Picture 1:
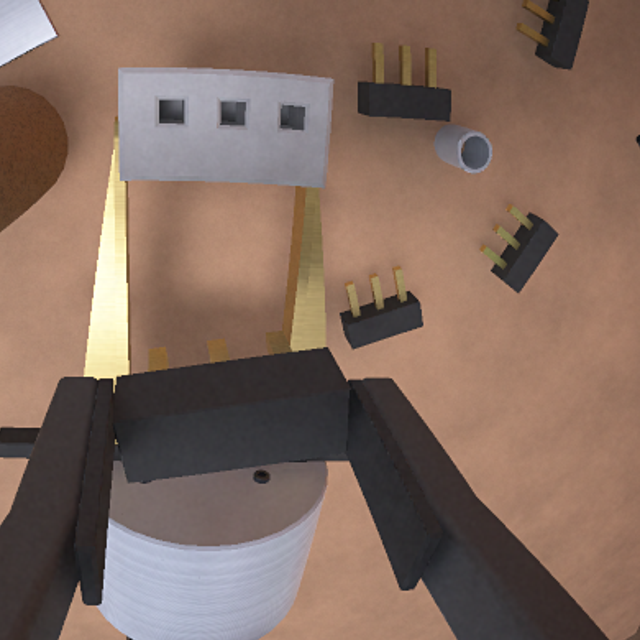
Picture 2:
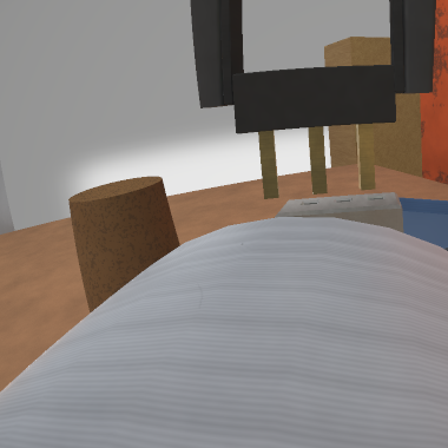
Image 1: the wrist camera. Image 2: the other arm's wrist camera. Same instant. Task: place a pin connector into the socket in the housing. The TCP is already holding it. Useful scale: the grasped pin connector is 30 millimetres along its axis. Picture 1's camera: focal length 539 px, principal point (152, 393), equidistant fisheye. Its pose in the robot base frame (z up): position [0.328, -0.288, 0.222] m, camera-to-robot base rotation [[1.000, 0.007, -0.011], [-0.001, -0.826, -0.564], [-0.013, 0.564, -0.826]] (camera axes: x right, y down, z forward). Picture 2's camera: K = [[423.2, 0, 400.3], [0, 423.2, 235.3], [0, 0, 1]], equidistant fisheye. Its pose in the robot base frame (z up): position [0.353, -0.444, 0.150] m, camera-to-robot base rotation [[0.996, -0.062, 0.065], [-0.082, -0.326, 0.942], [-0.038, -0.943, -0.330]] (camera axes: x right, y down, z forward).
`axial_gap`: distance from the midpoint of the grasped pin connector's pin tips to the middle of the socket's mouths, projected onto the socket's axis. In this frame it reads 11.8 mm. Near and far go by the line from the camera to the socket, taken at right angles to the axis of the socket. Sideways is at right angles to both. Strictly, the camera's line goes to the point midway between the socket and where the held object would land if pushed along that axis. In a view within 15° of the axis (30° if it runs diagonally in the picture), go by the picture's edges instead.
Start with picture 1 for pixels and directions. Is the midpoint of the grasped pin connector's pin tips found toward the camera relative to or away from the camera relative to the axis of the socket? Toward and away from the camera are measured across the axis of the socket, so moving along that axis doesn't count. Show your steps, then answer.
Picture 1: leading end at (216, 347), socket at (233, 113)
Picture 2: leading end at (319, 192), socket at (342, 199)
Let g be the gap along the axis, d the offset away from picture 1's camera, and s the offset to the right in picture 1
s ≈ -21.0 mm
In picture 1 it looks 12.5 mm out along the axis: 0.13 g + 0.66 d + 0.74 s = 12.5
In picture 2 it looks 2.4 mm out along the axis: 0.98 g - 0.19 d + 0.07 s = 2.4
Solving: g = 11.7 mm, d = 40.2 mm
=> away

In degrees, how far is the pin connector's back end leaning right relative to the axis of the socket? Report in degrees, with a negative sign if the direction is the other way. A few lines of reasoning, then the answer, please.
Leading end at (216, 347)
30 mm back along its center line: (235, 438)
If it were straight, that would be at (232, 435)
The difference has a component of 2.2 px right
At about 6.33 px/mm, that's 2.2 / 6.33 = 0.3 mm
Its back end leans asin(0.3 / 30) = 1° that way, so its leading end points left
=> 1

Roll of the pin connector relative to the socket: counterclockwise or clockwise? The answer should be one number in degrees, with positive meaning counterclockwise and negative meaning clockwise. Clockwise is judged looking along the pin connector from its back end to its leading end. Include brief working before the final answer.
Across its leading end, its midline runs from (149, 356) to (283, 338)
Matched to the socket, that would run from (148, 347) to (282, 347)
So it's rolled about 9° counterclockwise
=> 9

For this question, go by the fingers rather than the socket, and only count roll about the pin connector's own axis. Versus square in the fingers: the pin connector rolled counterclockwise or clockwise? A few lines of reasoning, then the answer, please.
Across its leading end, its midline runs from (149, 356) to (283, 338)
Square in the fingers, that would run from (148, 347) to (282, 347)
So it's rolled about 9° counterclockwise
=> counterclockwise
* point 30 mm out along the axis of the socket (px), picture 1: (258, 122)
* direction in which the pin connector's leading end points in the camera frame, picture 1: [0.00, -0.55, 0.84]
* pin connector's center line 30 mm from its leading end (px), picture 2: (312, 70)
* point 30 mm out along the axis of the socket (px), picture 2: (336, 116)
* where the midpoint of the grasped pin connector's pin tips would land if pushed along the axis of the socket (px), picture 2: (324, 237)
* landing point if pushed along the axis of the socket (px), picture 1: (212, 323)
